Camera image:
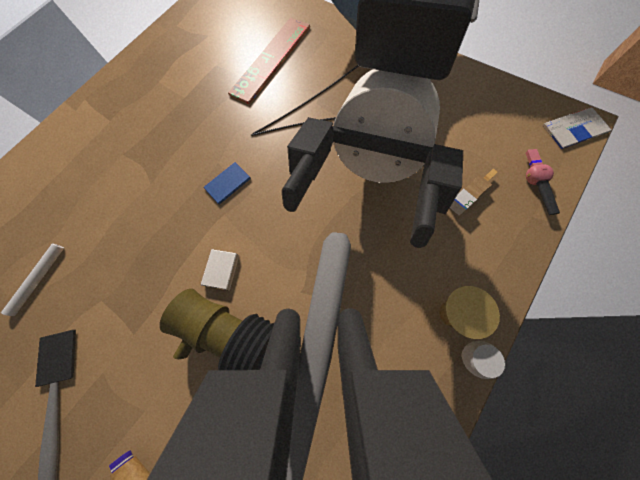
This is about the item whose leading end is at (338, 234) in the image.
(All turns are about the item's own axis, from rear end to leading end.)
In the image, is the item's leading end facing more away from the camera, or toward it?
away
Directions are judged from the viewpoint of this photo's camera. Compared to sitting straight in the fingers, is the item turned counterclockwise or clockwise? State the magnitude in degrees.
counterclockwise, 16 degrees
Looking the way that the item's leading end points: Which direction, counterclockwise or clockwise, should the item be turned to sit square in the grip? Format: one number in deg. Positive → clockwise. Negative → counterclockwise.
16
